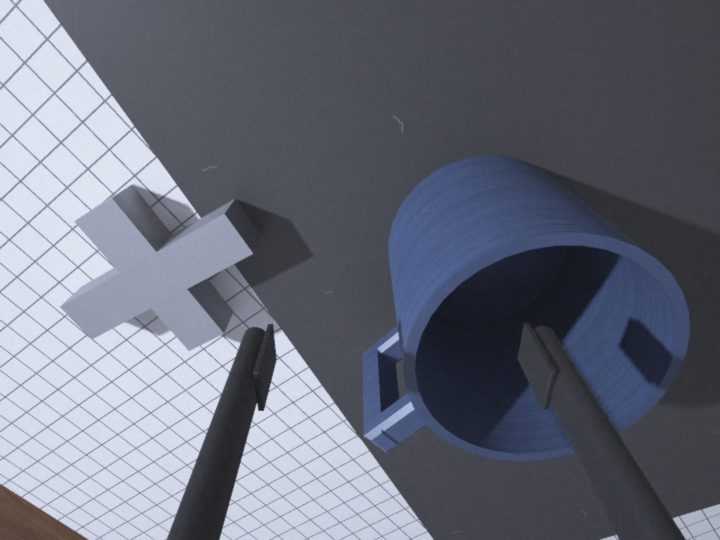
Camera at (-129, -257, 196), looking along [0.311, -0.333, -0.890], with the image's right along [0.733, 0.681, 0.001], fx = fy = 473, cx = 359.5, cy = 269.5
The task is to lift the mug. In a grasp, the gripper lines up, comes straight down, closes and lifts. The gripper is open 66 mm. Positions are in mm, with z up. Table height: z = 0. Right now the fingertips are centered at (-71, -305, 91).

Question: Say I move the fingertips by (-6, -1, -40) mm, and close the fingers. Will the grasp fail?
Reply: No.

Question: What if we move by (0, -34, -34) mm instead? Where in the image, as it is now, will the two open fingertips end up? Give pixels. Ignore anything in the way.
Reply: (231, 343) and (416, 342)

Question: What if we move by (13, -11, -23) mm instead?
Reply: (296, 343) and (497, 342)

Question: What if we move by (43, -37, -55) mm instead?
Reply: (321, 372) and (475, 372)

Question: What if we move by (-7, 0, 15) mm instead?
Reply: (242, 364) and (522, 363)
